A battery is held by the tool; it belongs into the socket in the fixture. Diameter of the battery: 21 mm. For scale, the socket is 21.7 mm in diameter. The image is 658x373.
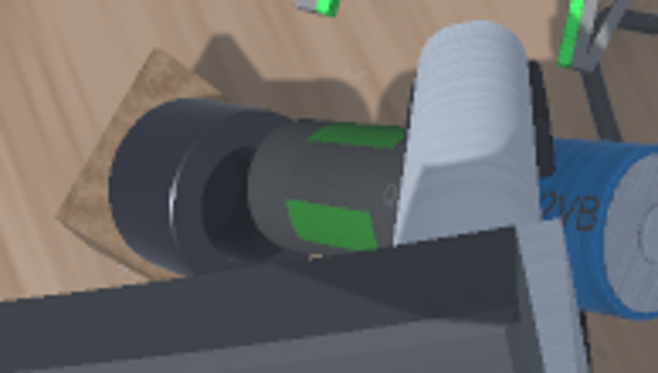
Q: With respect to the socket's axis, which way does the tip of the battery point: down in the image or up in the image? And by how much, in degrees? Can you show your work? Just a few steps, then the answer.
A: Tip at [300, 184]
50 mm back along its center line: [532, 217]
If it were straight, that would be at [521, 238]
The difference has a component of 22.5 px up in the image
At about 7.78 px/mm, that's 22.5 / 7.78 = 2.9 mm
Its rear end leans asin(2.9 / 50) = 3° that way, so its tip points down in the image
Answer: down, 3°
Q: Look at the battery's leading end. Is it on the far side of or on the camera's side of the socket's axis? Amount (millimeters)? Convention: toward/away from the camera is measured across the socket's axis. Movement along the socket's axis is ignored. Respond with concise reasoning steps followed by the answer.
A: Tip at [300, 184], socket at [254, 204]
Gap along the axis ≈ 23.4 mm
Pushed straight in, it lands at [225, 165]
Its miss has a component of 38.2 px towards the camera
Scale that way ≈ 4.77 px/mm
Offset = 38.2 / 4.77 = 8.0 mm
Answer: camera's side, 8.0 mm
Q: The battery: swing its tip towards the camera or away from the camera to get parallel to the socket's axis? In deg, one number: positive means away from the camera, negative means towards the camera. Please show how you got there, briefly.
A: Tip at [300, 184]
50 mm back along its center line: [532, 217]
If it were straight, that would be at [521, 238]
The difference has a component of 5.4 px away from the camera
At about 5.38 px/mm, that's 5.4 / 5.38 = 1.0 mm
Its rear end leans asin(1.0 / 50) = 1° that way, so its tip points towards the camera
Answer: 1
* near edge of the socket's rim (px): [203, 190]
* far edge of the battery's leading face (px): [349, 198]
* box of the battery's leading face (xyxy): [245, 119, 352, 249]
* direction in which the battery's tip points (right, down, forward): [-0.61, 0.02, 0.79]
